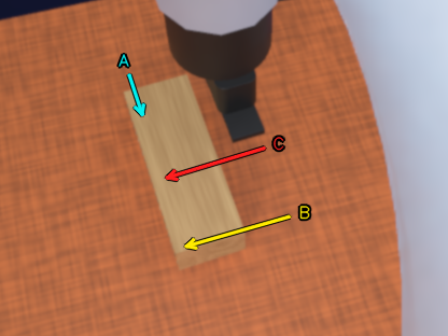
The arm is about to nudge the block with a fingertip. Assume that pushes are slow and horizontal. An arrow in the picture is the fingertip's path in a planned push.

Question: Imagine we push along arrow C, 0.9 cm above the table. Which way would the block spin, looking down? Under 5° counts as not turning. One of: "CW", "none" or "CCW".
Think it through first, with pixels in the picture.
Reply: The push goes from [264, 148] to [167, 177].
In the picture, it goes mostly left.
The center of mass is at [183, 168].
The push's line passes through the center of mass.
Pushing left, through the center of mass, slides it with almost no turn.
Answer: none
